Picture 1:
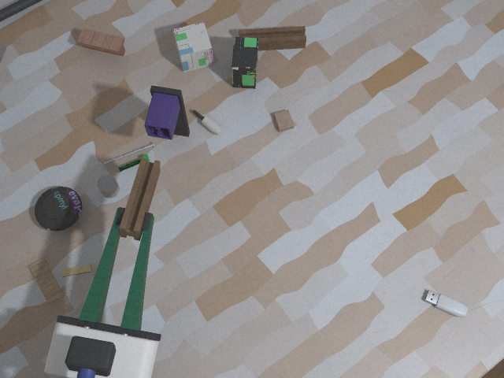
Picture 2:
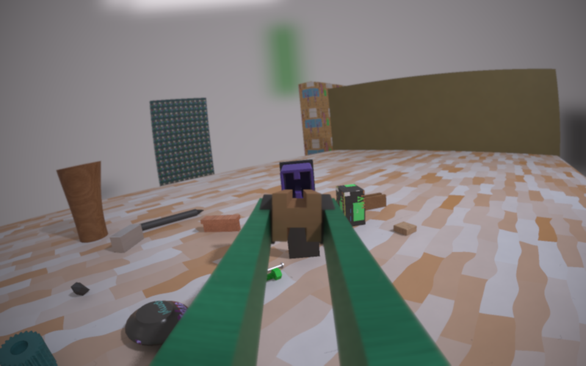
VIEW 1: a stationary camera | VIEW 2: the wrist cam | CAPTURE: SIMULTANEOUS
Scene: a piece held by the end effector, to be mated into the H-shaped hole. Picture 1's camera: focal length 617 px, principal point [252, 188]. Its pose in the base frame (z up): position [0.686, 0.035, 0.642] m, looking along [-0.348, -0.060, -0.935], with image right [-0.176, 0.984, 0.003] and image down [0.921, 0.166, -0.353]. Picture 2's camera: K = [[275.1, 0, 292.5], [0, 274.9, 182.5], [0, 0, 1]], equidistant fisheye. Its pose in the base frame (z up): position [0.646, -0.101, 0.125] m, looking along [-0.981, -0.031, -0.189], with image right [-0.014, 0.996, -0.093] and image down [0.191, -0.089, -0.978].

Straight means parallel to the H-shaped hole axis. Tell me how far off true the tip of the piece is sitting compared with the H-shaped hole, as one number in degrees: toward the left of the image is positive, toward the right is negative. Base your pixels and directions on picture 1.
-2°
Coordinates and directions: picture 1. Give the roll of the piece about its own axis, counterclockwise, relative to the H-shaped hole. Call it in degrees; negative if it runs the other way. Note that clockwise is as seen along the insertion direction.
-5
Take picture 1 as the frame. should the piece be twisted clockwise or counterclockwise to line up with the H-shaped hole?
counterclockwise
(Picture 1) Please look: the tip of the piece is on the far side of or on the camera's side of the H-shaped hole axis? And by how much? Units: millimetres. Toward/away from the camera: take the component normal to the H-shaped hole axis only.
Far side, 5 mm
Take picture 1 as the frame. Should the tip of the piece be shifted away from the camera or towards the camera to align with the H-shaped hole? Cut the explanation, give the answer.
Towards
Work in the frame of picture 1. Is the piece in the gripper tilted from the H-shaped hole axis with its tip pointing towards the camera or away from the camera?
Away
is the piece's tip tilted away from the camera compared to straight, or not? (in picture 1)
yes
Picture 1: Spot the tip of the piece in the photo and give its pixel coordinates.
[151, 164]
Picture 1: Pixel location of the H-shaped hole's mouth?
[158, 132]
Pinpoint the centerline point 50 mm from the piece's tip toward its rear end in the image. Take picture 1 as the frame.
[138, 207]
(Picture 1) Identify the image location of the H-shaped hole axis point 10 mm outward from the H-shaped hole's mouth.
[156, 141]
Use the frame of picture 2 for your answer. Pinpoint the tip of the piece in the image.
[297, 203]
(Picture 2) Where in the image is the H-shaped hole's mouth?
[297, 186]
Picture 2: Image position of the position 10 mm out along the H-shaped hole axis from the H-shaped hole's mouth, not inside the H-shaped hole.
[297, 188]
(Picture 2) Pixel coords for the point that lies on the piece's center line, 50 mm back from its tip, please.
[297, 210]
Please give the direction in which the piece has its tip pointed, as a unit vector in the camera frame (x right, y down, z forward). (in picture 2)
[0.02, 0.01, 1.00]
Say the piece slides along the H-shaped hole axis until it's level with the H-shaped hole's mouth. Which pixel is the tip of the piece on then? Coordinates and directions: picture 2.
[297, 192]
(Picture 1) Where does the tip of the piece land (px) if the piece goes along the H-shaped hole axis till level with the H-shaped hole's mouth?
[158, 134]
